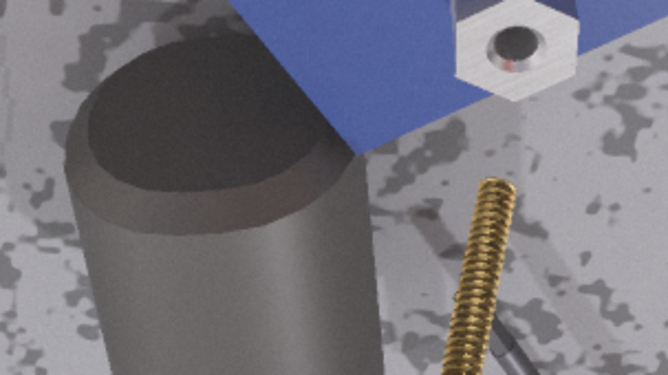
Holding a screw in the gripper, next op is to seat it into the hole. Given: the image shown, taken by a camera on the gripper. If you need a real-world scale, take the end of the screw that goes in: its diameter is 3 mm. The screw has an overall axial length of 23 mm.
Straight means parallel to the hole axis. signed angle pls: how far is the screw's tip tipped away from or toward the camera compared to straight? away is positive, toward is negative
-14°
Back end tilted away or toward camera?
away
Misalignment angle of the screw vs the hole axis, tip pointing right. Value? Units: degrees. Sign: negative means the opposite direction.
15
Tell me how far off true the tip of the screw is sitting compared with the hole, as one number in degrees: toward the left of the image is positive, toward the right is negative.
-15°
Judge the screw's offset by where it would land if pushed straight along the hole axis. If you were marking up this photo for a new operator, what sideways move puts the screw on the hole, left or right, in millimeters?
Right, 3 mm
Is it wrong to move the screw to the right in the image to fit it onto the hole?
No
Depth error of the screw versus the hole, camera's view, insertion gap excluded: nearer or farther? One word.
farther
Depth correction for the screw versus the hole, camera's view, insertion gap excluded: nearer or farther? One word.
nearer
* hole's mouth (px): (516, 49)
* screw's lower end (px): (498, 186)
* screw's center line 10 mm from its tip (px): (473, 310)
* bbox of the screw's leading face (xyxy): [478, 175, 517, 196]
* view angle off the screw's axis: 61 degrees
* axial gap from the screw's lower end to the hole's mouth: 14 mm
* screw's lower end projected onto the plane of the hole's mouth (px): (486, 62)
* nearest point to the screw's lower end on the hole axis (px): (532, 172)
